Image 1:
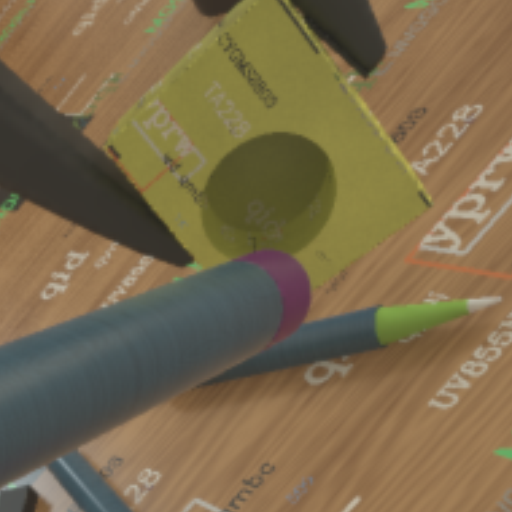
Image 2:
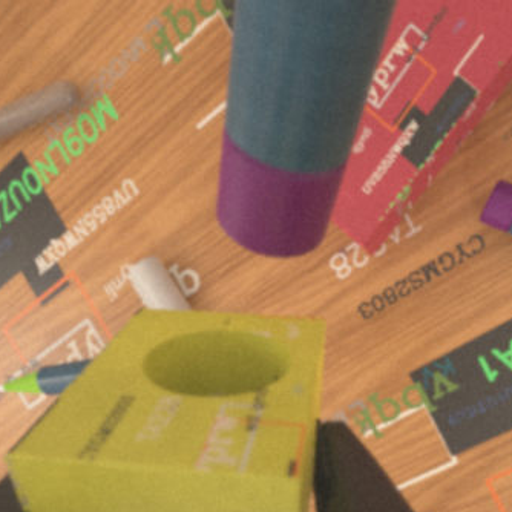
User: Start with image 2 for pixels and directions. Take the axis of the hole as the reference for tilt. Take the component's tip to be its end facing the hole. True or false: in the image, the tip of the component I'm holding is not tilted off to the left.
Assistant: False
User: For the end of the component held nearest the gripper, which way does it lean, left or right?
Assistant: right
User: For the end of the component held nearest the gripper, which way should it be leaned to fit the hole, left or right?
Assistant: left
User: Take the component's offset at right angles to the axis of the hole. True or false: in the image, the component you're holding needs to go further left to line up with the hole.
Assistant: True
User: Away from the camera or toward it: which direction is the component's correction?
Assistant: Toward the camera.
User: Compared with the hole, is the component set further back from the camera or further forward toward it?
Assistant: Further back
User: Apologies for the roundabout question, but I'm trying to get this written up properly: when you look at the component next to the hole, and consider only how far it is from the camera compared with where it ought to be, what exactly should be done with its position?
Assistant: Move it closer to the camera
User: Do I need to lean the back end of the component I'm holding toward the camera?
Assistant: No.
